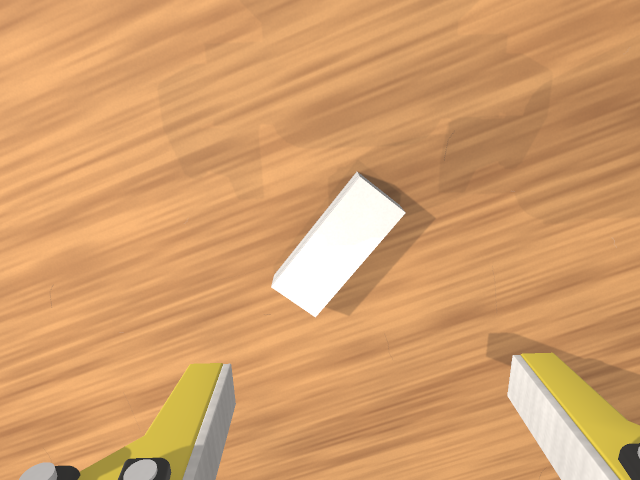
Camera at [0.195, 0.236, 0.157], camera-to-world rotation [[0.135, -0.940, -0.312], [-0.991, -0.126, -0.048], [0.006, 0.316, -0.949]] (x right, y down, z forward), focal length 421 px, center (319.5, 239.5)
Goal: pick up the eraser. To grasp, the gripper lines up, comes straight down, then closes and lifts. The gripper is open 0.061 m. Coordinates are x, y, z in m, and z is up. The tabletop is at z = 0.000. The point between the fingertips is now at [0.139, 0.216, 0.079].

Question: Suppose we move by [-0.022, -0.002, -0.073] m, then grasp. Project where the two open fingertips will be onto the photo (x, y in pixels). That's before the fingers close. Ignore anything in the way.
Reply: [268, 312] and [419, 307]

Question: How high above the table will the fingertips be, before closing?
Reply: 0.005 m

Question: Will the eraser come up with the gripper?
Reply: No.

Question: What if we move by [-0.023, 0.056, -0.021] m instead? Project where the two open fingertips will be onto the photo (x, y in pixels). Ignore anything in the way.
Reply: [40, 382] and [258, 375]

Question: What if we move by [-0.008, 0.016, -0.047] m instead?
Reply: [211, 308] and [394, 302]
